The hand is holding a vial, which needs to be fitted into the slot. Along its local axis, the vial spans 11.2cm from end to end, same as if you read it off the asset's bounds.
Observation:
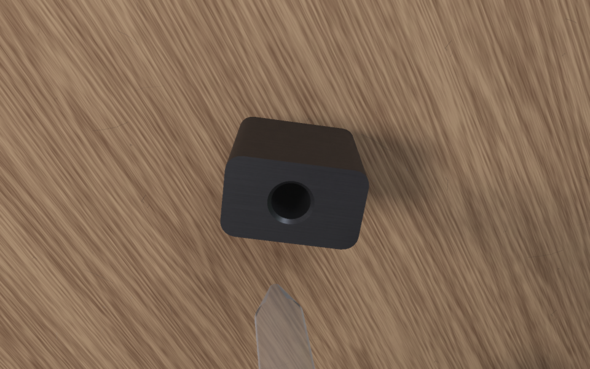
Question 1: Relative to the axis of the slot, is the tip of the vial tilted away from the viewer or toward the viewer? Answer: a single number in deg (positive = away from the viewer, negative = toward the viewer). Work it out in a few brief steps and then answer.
If it were straight, the vial would be seen about 34° from end-on
It's seen about 40° from end-on
Its rear end leans 40 - 34 = 6° away from the viewer, so its tip points toward the viewer
So: -6
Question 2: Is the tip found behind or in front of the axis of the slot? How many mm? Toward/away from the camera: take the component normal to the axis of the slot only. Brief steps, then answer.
Tip at (274, 288), slot at (290, 203)
Gap along the axis ≈ 41.5 mm
Pushed straight in, it lands at (278, 230)
Its miss has a component of 27.8 px away from the viewer
Scale that way ≈ 2.22 px/mm
Offset = 27.8 / 2.22 = 12.5 mm
So: behind, 12.5 mm
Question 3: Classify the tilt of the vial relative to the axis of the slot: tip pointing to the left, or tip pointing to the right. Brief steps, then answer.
Tip at (274, 288)
30 mm back along its center line: (285, 356)
If it were straight, that would be at (271, 349)
The difference has a component of 14.1 px to the right
At about 3.54 px/mm, that's 14.1 / 3.54 = 4.0 mm
Its rear end leans asin(4.0 / 30) = 8° that way, so its tip points to the left
So: left
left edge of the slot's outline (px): (271, 202)
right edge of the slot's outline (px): (310, 203)
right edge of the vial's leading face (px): (280, 288)
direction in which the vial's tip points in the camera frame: [-0.13, -0.47, 0.87]
